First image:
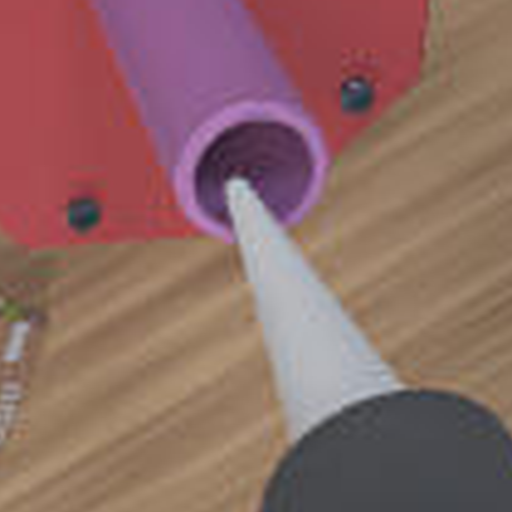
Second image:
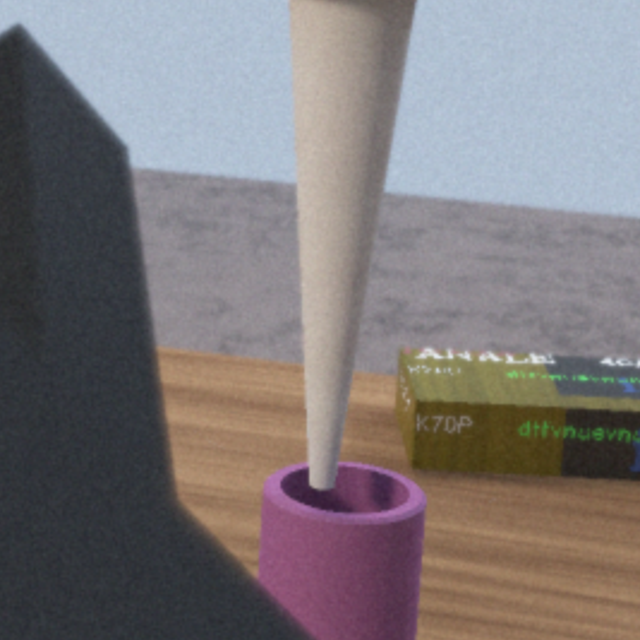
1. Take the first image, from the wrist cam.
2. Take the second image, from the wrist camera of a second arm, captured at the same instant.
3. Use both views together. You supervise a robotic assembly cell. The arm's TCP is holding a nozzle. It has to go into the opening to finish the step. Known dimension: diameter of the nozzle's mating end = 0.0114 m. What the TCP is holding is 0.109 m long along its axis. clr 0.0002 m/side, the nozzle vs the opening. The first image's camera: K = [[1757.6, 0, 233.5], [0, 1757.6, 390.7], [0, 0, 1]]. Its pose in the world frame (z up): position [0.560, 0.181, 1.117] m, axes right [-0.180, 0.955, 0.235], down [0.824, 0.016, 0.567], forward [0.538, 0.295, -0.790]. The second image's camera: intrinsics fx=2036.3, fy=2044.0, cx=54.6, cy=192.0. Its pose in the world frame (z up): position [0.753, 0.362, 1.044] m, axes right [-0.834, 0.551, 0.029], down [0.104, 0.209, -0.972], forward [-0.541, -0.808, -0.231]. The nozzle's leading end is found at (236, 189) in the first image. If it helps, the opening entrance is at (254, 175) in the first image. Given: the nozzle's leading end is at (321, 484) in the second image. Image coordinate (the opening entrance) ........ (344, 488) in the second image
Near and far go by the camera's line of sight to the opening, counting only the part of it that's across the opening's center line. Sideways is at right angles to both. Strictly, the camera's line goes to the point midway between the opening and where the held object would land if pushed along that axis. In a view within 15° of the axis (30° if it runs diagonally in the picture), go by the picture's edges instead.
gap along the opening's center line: 0.0001 m
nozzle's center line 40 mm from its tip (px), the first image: (360, 438)
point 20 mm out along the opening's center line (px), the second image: (358, 278)
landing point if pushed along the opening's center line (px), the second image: (321, 486)
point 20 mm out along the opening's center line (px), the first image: (311, 285)
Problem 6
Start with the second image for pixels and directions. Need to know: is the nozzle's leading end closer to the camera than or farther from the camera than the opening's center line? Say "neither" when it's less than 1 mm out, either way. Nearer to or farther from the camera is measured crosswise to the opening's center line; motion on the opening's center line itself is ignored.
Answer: neither
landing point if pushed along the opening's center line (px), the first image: (236, 188)
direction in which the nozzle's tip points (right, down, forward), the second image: [-0.03, 0.97, 0.23]
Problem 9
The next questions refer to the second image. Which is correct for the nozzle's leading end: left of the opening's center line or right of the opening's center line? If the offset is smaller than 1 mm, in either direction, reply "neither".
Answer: left
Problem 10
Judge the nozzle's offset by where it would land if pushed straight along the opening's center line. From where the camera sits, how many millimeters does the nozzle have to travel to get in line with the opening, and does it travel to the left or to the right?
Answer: 2.1 mm, to the right
